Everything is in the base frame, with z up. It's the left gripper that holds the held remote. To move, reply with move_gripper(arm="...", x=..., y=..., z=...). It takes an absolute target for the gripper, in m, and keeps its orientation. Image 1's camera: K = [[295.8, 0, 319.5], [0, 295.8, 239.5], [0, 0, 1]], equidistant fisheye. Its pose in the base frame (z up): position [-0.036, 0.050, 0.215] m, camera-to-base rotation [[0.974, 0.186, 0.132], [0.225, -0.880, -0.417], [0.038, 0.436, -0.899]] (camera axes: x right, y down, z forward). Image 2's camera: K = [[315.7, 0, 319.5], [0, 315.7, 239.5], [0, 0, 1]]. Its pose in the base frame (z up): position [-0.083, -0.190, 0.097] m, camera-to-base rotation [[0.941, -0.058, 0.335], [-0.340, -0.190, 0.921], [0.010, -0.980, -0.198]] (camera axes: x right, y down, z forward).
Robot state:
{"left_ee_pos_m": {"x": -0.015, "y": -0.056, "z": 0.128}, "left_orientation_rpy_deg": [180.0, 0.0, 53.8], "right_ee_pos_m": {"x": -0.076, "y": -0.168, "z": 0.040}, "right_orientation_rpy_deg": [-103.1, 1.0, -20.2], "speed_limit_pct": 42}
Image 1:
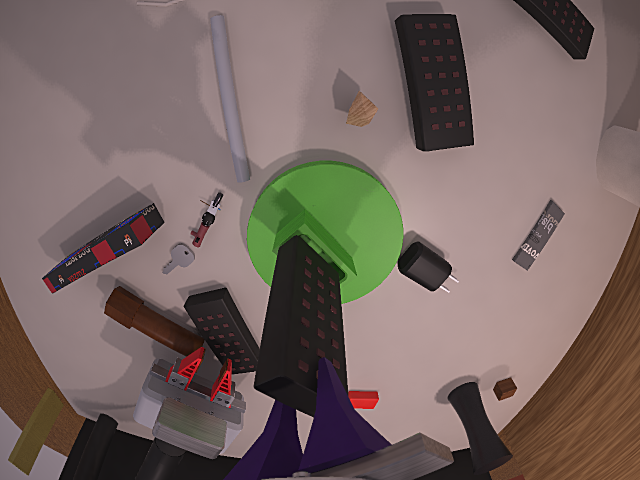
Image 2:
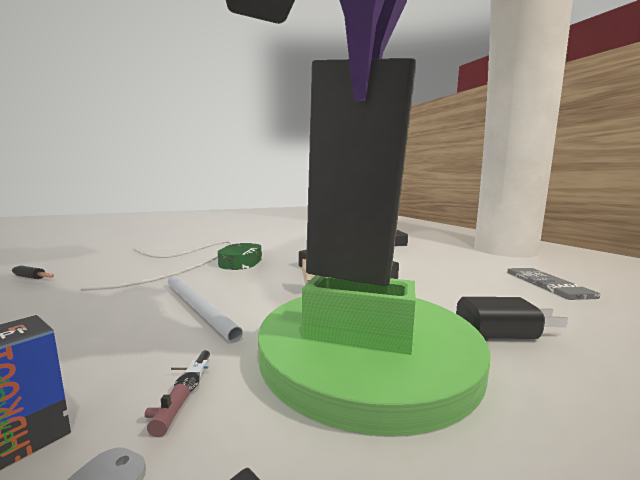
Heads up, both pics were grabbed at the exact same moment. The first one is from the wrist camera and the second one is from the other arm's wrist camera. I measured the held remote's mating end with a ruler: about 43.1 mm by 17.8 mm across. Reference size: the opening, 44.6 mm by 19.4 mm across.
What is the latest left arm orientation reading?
[180.0, 0.0, 53.8]
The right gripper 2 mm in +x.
move_gripper(arm="right", x=-0.074, y=-0.168, z=0.040)
